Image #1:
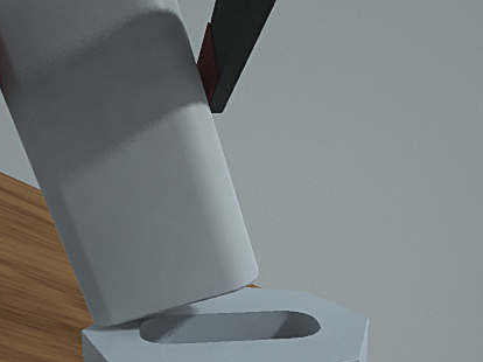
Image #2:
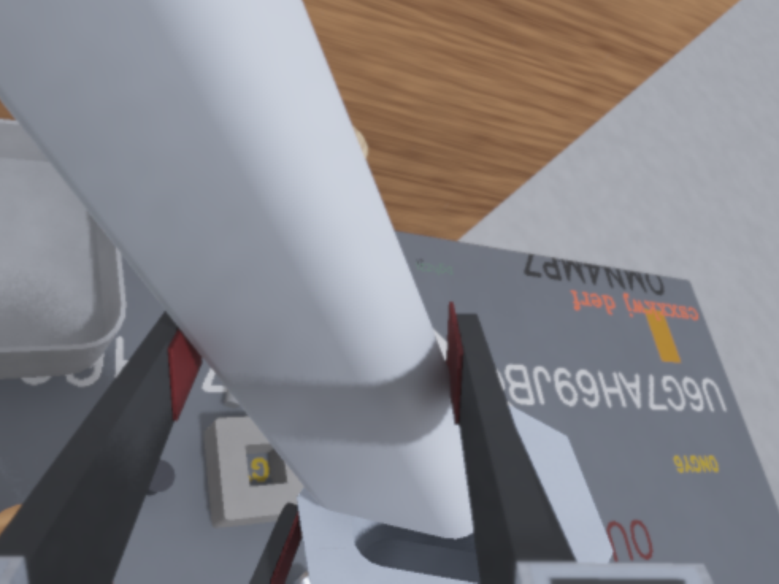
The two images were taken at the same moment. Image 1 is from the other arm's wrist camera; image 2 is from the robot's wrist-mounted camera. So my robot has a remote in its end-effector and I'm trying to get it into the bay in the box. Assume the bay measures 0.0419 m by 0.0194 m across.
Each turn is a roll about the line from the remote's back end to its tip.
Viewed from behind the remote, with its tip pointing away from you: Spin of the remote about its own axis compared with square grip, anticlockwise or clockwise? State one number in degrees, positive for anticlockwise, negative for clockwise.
-19
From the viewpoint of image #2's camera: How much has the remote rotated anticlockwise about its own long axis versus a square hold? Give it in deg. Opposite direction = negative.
-19
